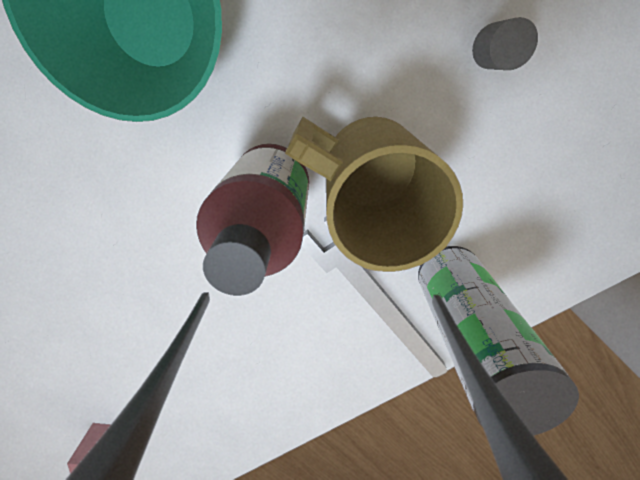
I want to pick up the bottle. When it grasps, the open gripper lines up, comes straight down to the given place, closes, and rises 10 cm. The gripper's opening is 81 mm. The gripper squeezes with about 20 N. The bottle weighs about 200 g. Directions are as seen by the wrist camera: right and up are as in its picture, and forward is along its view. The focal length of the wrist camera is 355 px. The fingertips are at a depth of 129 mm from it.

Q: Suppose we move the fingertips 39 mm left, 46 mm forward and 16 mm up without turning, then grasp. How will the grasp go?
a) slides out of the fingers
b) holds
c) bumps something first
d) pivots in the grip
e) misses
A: b

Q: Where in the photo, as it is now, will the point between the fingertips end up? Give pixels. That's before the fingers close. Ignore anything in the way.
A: (241, 250)

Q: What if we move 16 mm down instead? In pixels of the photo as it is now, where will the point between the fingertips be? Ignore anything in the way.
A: (320, 342)

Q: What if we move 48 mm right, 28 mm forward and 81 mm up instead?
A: (428, 105)

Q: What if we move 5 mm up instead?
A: (320, 282)

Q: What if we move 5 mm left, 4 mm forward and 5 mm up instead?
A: (308, 282)

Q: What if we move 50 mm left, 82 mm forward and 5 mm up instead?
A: (236, 267)

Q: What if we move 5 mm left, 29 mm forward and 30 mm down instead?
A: (309, 353)

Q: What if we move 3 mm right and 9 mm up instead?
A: (328, 272)

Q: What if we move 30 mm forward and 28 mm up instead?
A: (320, 224)
